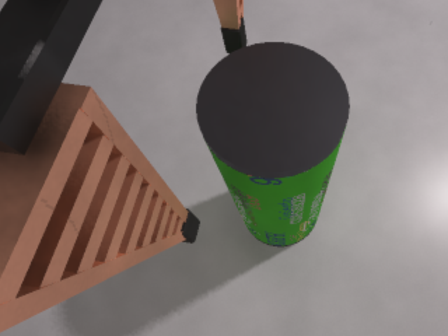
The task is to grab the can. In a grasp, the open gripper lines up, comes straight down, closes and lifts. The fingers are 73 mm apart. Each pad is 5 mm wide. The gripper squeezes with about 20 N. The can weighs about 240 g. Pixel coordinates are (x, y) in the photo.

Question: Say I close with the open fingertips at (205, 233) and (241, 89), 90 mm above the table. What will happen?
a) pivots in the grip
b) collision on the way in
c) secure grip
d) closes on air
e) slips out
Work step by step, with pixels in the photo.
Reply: Way in: clear.
The fingers overlap it by 44 mm from their tips.
They meet a corner or a slope.
That's too steep for friction to hold.
Answer: e
